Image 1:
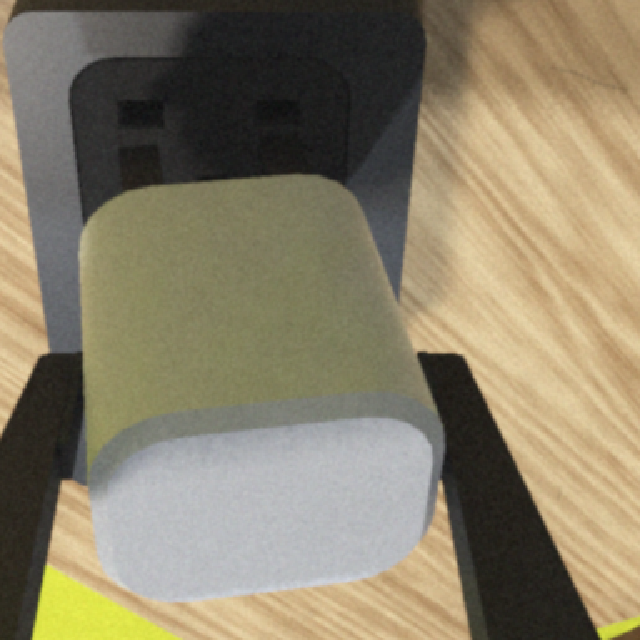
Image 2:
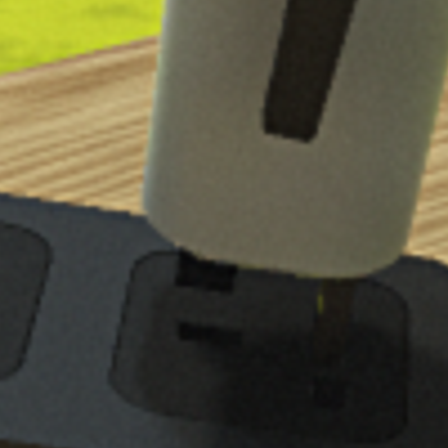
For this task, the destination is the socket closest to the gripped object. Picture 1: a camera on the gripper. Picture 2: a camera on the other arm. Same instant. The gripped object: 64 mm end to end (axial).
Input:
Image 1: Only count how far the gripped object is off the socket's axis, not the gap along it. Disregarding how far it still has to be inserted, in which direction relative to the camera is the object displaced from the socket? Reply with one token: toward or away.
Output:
away

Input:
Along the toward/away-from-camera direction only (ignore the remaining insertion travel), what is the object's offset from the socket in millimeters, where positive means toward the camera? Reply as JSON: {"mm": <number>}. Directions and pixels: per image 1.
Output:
{"mm": -1.8}

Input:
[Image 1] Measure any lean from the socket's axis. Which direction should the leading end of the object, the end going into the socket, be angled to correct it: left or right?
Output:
right

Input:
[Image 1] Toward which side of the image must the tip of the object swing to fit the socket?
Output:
Right

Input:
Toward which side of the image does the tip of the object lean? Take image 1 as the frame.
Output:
Left
